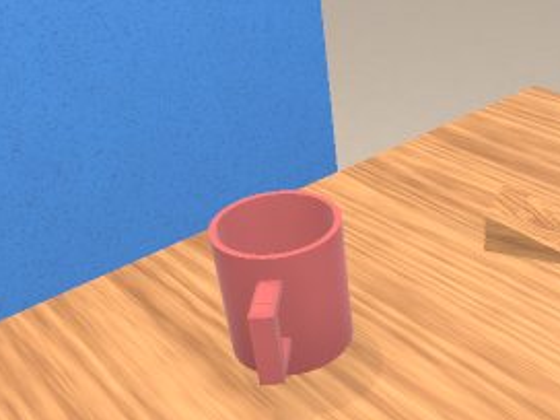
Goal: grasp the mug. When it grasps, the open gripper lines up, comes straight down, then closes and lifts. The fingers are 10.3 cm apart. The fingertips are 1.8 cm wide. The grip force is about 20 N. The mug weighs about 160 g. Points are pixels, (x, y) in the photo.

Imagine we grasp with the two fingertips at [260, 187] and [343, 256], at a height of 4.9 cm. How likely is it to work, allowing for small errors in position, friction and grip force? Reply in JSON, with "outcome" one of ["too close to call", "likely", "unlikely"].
{"outcome": "unlikely"}
